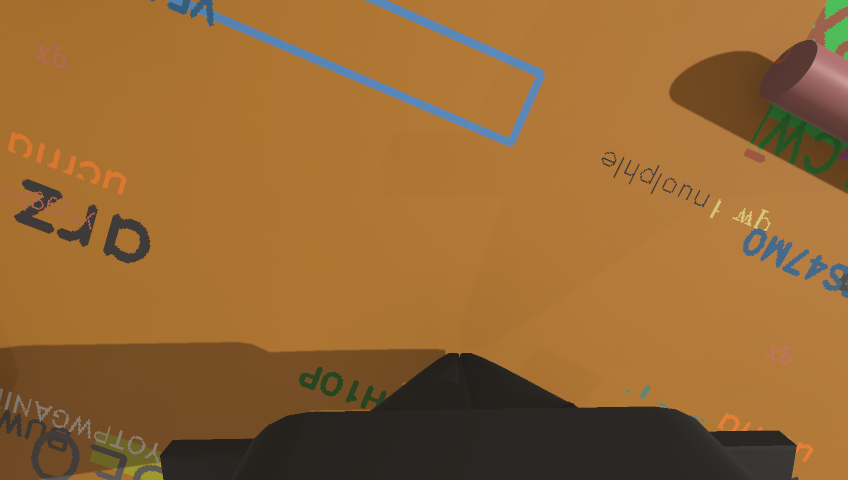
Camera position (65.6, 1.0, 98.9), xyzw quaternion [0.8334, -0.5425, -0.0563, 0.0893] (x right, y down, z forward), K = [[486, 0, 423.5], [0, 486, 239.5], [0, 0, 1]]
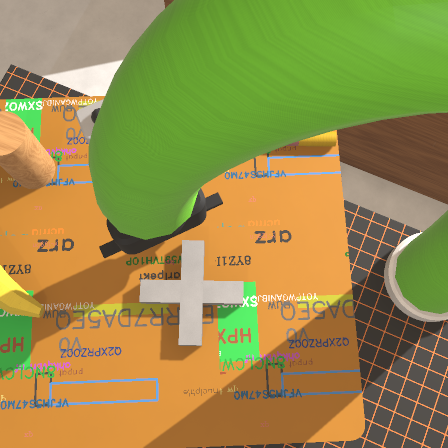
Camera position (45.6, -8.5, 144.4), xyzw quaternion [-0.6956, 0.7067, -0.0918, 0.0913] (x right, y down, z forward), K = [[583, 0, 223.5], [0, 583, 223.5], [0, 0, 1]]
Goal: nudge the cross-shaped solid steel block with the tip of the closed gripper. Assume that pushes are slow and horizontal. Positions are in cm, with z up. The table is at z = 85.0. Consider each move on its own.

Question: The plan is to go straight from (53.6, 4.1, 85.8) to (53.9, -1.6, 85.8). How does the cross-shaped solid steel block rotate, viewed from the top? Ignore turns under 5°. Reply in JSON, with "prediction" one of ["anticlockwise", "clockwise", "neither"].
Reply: {"prediction": "neither"}

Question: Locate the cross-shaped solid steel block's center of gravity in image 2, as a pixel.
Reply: (191, 292)

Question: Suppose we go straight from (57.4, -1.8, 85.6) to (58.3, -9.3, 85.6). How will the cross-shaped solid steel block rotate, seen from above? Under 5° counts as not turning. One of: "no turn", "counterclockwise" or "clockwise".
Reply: clockwise

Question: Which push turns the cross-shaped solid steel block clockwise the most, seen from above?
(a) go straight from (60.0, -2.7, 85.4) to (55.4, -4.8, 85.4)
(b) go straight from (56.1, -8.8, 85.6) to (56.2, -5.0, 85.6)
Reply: (a)

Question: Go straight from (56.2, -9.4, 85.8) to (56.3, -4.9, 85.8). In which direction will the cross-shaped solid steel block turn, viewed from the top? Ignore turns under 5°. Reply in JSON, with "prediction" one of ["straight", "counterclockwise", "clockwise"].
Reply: {"prediction": "counterclockwise"}

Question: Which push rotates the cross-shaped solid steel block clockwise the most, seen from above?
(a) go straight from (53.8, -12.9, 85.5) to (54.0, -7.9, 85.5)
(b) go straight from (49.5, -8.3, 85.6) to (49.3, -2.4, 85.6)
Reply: (b)

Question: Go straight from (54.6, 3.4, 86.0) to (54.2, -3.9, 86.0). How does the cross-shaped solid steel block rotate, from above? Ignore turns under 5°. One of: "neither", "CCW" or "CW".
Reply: neither

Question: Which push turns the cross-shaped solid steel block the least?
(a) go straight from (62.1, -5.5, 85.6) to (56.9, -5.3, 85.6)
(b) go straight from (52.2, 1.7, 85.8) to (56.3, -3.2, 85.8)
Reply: (a)
